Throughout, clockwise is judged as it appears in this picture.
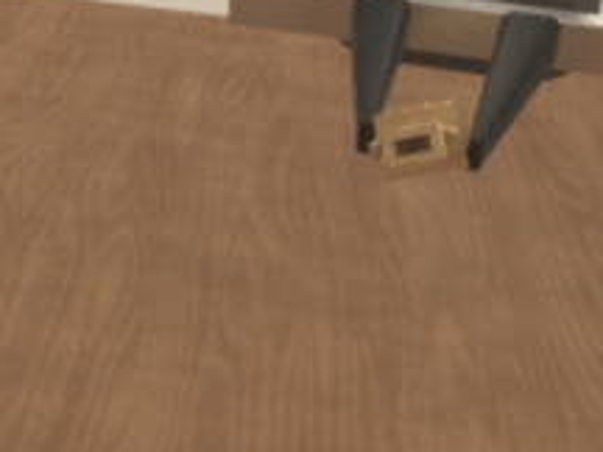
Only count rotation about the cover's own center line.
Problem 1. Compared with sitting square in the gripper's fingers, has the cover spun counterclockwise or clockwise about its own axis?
Counterclockwise
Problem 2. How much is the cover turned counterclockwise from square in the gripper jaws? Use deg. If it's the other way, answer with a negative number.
20
